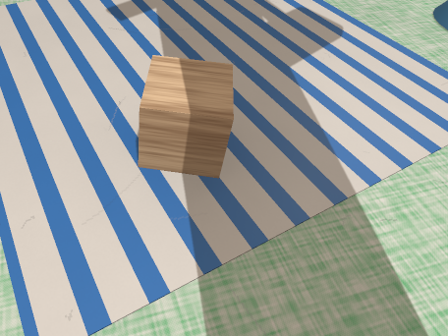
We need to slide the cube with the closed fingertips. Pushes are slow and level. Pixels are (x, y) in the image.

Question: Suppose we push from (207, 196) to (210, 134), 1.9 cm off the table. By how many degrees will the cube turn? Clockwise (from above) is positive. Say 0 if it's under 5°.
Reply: -21
